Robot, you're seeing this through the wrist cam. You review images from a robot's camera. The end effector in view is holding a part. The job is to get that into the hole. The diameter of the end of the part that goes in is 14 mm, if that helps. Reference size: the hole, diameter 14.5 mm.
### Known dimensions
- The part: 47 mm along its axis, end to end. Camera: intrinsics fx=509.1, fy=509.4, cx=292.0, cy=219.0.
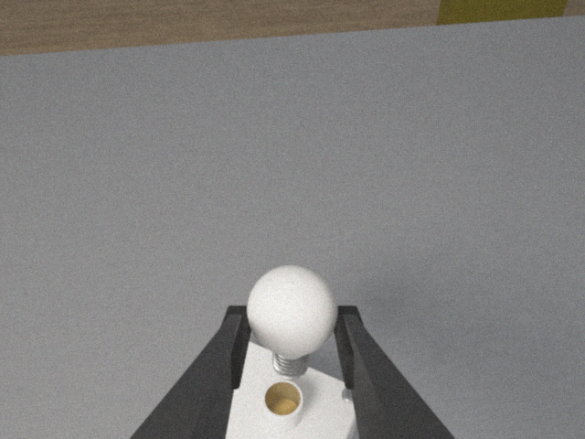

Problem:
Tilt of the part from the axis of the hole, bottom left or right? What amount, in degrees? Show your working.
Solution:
Bottom at (290, 364)
30 mm back along its center line: (292, 313)
If it were straight, that would be at (290, 315)
The difference has a component of 1.5 px right
At about 2.99 px/mm, that's 1.5 / 2.99 = 0.5 mm
Its top leans asin(0.5 / 30) = 1° that way, so its bottom points left
So: 1 deg left

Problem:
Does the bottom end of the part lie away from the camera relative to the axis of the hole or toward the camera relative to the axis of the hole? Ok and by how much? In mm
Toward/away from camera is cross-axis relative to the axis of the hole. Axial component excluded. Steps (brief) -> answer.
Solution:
Bottom at (290, 364), hole at (282, 398)
Gap along the axis ≈ 21.9 mm
Pushed straight in, it lands at (290, 393)
Its miss has a component of 4.9 px away from the camera
Scale that way ≈ 2.33 px/mm
Offset = 4.9 / 2.33 = 2.1 mm
So: 2.1 mm away

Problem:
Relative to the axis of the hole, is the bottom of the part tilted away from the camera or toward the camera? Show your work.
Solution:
Bottom at (290, 364)
30 mm back along its center line: (292, 313)
If it were straight, that would be at (290, 315)
The difference has a component of 2.5 px away from the camera
At about 2.44 px/mm, that's 2.5 / 2.44 = 1.0 mm
Its top leans asin(1.0 / 30) = 2° that way, so its bottom points toward the camera
So: toward

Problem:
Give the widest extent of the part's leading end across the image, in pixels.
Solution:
36

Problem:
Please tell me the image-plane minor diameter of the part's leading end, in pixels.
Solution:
31

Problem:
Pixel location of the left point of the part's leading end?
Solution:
(272, 364)

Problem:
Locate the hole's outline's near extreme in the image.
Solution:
(282, 415)

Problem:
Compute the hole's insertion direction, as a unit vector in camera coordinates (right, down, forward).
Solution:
[-0.01, 0.73, 0.68]

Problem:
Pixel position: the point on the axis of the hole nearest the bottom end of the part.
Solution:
(282, 369)
